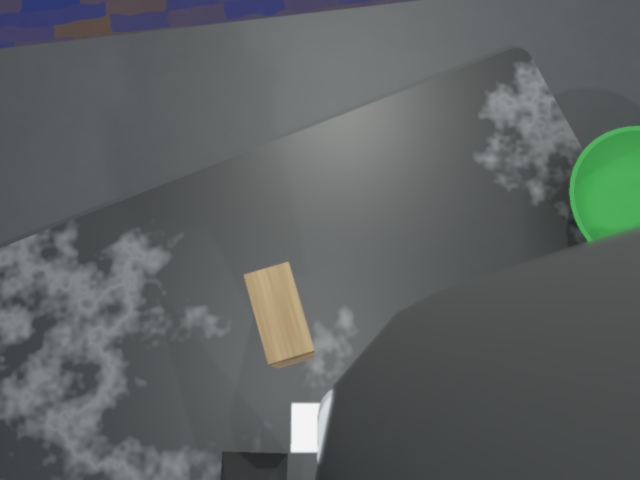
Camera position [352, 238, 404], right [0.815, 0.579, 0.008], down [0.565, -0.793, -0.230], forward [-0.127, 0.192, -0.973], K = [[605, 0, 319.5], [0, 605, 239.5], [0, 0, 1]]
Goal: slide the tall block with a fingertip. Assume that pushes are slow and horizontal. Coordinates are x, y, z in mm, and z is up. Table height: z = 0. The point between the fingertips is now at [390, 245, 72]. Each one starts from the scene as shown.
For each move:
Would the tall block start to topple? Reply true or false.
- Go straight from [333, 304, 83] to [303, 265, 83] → true
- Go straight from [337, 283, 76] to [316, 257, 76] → true
